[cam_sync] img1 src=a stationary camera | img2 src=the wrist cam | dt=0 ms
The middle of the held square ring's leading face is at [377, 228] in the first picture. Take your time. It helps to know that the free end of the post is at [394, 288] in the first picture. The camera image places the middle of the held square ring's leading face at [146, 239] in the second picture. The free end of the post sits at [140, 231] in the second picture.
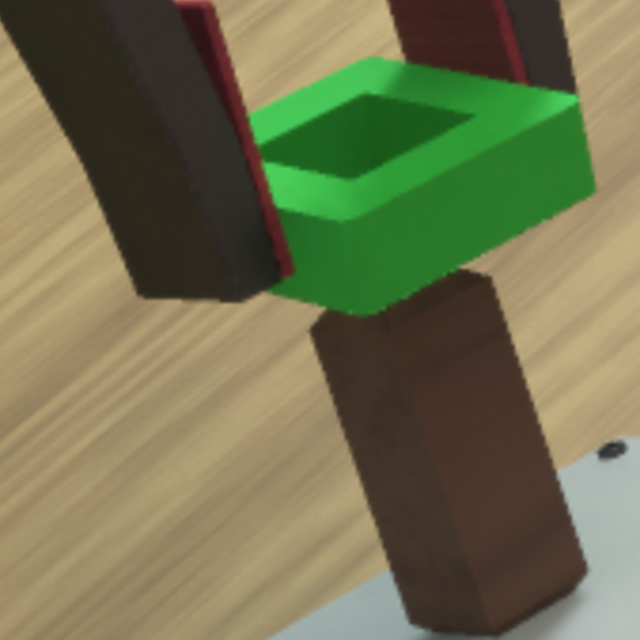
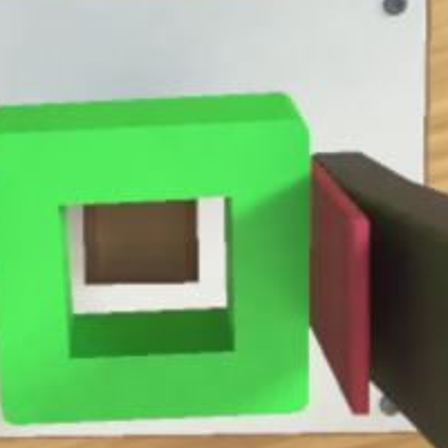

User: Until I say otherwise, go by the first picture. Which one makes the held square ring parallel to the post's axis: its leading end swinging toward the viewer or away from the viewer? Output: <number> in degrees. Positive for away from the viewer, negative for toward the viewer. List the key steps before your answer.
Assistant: Leading end at [377, 228]
10 mm back along its center line: [361, 152]
If it were straight, that would be at [351, 152]
The difference has a component of 2.6 px toward the viewer
At about 1.75 px/mm, that's 2.6 / 1.75 = 1.5 mm
Its back end leans asin(1.5 / 10) = 9° that way, so its leading end points away from the viewer
Answer: -9

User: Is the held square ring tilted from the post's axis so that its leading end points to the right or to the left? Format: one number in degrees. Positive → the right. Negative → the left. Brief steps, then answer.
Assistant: Leading end at [377, 228]
10 mm back along its center line: [361, 152]
If it were straight, that would be at [351, 152]
The difference has a component of 9.4 px to the right
At about 8.4 px/mm, that's 9.4 / 8.4 = 1.1 mm
Its back end leans asin(1.1 / 10) = 6° that way, so its leading end points to the left
Answer: -6

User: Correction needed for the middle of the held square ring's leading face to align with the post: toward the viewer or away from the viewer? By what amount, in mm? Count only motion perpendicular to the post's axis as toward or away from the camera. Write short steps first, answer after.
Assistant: The first picture: leading end at [377, 228], post at [394, 288]
The second picture: leading end at [146, 239], post at [140, 231]
Let g be the gap along the axis, d the offset away from the first picture's camera, and s the offset to the right in the first picture
s ≈ 0.3 mm
In the first picture it looks 7.5 mm out along the axis: 0.97 g + 0.24 d = 7.5
In the second picture it looks 1.2 mm out along the axis: 0.21 g - 0.8 d + 0.56 s = 1.2
Solving: g = 7.6 mm, d = 0.7 mm
Answer: toward, 0.7 mm
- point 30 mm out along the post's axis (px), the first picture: [317, 57]
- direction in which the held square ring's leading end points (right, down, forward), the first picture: [0.14, 0.93, 0.33]
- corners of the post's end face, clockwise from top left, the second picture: [95, 188], [184, 186], [185, 273], [97, 275]
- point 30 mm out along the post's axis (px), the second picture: [142, 288]
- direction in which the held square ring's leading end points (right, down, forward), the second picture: [0.01, -0.31, 0.95]
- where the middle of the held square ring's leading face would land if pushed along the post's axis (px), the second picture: [145, 227]
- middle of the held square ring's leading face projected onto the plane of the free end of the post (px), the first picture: [396, 286]

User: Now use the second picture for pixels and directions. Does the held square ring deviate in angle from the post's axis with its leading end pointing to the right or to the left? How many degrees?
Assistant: left, 1°
